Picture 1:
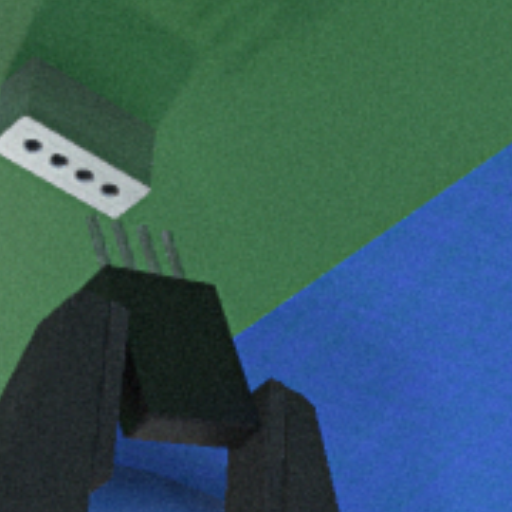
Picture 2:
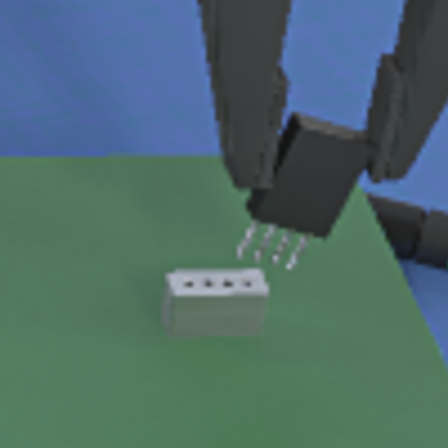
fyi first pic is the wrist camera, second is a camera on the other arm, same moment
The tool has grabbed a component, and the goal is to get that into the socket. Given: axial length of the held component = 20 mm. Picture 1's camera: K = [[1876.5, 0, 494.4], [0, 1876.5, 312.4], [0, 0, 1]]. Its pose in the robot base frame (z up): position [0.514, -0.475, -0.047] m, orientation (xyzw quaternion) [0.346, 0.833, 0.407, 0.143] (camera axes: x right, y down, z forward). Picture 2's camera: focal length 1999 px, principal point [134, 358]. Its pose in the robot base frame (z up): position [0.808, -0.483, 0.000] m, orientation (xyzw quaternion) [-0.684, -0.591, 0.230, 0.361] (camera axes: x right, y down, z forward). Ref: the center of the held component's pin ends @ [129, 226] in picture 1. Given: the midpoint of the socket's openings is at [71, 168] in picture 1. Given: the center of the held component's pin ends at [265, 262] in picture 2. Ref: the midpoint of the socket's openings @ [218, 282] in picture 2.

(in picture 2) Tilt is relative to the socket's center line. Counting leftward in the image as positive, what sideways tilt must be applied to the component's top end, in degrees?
15°

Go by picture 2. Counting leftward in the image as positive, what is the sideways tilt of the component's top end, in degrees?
-15°

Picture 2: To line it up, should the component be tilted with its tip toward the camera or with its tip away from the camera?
Tilt it 13° with its tip away from the camera.

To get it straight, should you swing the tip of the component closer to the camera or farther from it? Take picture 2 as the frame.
farther

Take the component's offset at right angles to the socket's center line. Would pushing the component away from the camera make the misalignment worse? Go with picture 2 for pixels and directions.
Yes

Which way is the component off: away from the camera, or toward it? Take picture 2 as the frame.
away

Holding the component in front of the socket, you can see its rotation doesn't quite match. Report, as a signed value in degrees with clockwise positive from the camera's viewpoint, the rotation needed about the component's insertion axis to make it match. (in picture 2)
+3 degrees

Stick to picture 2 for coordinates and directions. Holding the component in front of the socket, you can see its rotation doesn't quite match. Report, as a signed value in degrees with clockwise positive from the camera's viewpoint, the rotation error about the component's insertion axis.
-3 degrees
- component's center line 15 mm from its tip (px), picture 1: [177, 378]
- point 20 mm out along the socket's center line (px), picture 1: [45, 363]
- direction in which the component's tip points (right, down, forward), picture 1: [-0.34, -0.82, 0.46]
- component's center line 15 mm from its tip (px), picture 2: [316, 163]
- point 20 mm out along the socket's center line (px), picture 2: [240, 153]
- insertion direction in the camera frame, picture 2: [-0.11, 0.77, 0.63]
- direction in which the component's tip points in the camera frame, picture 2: [-0.40, 0.80, 0.45]
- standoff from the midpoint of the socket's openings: 2.9 mm
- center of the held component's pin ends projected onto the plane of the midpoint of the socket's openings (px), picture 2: [261, 279]
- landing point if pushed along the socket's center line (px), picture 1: [132, 200]
